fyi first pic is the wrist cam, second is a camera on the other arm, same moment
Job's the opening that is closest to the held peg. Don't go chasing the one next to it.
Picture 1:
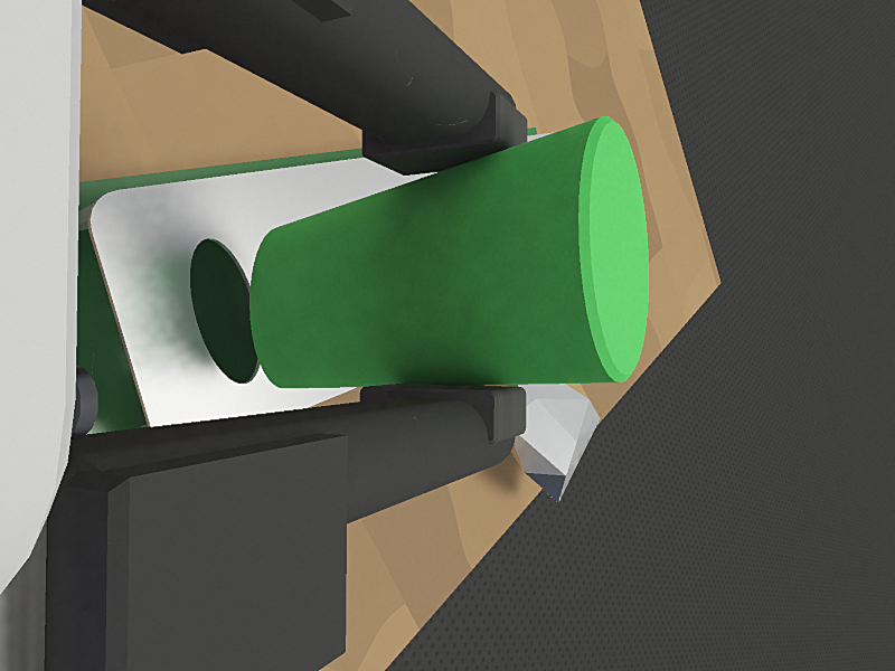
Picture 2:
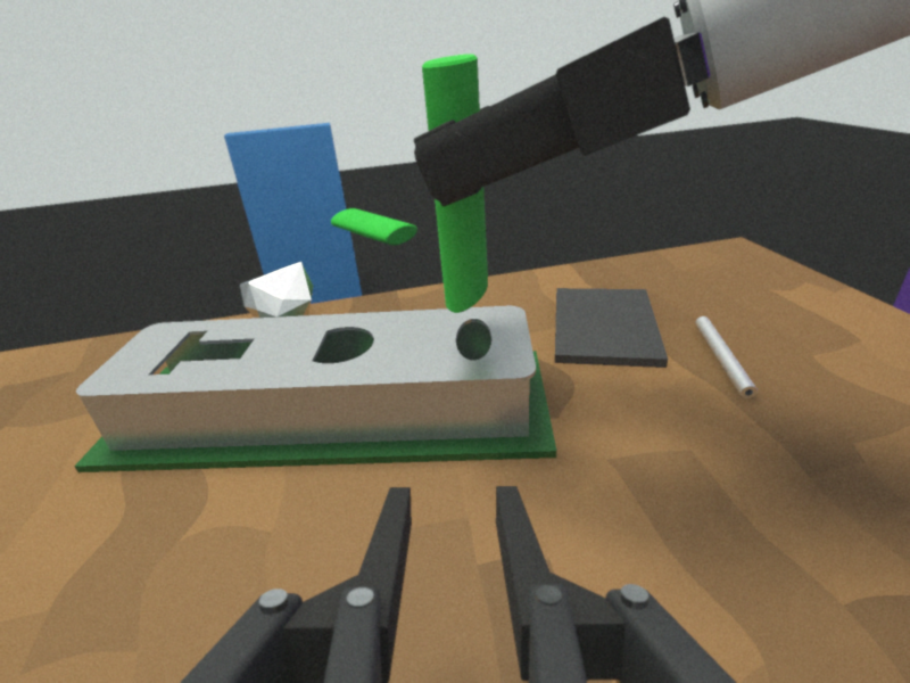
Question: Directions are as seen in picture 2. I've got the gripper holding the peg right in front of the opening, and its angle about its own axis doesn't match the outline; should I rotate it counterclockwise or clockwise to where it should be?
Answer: Rotate it 17° counterclockwise.
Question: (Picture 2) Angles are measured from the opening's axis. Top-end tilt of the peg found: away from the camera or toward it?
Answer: The top end is tilted 2° toward the camera.
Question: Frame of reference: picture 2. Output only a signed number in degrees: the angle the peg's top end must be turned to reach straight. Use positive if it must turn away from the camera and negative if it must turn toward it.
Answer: 2
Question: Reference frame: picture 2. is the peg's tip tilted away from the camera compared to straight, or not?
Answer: yes
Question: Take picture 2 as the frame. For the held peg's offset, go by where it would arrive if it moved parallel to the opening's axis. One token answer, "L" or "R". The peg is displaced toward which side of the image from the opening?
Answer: L
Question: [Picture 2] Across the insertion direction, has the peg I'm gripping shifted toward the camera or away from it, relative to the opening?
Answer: It has shifted away from the camera.
